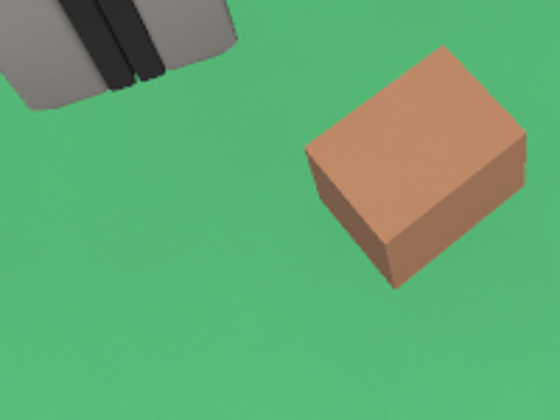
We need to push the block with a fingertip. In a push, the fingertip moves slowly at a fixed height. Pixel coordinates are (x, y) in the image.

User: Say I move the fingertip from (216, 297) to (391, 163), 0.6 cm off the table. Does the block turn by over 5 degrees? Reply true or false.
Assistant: true
